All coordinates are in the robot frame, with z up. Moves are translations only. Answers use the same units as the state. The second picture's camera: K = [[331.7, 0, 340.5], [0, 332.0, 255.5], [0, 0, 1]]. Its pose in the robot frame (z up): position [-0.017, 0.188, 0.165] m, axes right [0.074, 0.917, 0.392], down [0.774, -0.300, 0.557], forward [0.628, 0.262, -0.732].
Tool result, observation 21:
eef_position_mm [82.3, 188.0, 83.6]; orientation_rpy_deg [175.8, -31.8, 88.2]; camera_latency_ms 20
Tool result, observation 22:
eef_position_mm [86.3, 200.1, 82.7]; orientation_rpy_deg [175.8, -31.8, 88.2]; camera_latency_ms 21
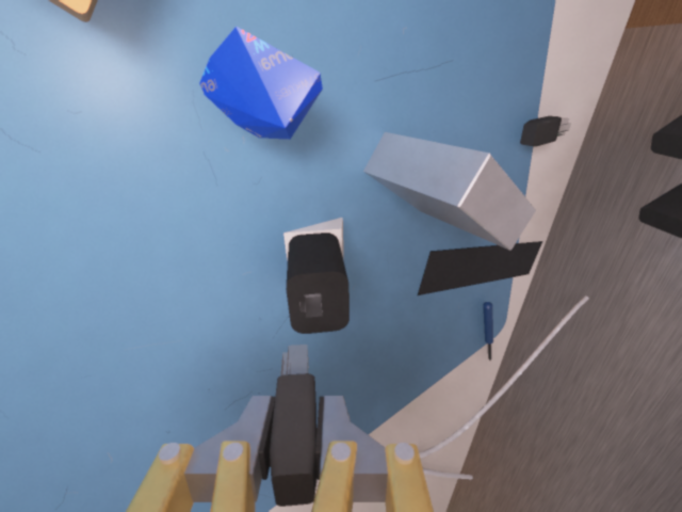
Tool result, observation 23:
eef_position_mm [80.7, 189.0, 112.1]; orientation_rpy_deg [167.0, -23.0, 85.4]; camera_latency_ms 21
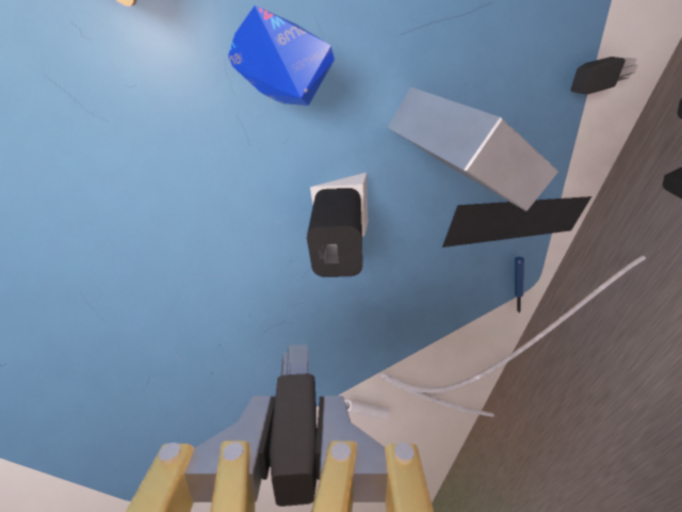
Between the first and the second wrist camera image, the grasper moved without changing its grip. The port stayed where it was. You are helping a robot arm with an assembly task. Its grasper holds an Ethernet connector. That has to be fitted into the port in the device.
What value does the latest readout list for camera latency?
21 ms
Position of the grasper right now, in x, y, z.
[80.7, 189.0, 112.1]
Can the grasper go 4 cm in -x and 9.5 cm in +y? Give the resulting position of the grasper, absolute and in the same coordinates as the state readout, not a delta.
[40.7, 284.0, 112.1]
